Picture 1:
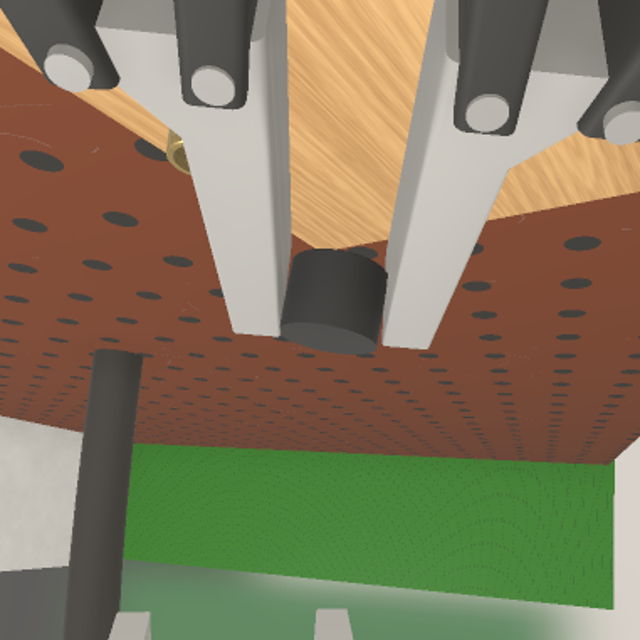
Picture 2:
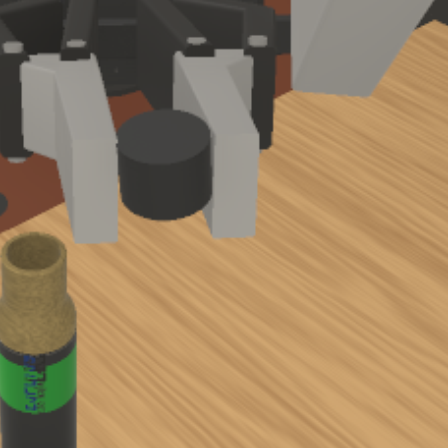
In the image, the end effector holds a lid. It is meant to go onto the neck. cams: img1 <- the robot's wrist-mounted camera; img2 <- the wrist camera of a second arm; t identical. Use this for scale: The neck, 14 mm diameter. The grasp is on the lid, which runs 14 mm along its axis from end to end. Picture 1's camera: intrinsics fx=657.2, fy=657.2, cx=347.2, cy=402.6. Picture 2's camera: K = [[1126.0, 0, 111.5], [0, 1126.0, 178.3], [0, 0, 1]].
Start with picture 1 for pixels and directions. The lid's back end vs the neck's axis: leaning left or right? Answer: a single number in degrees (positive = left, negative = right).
6

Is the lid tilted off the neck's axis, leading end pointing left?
no
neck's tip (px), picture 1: (204, 162)
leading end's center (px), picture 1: (340, 269)
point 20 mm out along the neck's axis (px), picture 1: (192, 263)
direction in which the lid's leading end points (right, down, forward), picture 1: [0.17, -0.97, 0.18]
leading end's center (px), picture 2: (166, 192)
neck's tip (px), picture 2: (33, 252)
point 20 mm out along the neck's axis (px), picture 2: (31, 176)
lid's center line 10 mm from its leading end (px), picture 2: (163, 152)
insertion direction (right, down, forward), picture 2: [-0.02, 0.80, 0.60]
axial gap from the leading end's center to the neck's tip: 17.4 mm
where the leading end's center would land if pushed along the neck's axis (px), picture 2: (162, 257)
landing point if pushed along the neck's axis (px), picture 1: (347, 183)

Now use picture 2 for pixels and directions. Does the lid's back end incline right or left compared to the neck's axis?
left

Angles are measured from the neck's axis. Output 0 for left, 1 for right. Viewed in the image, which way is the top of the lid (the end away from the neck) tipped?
0
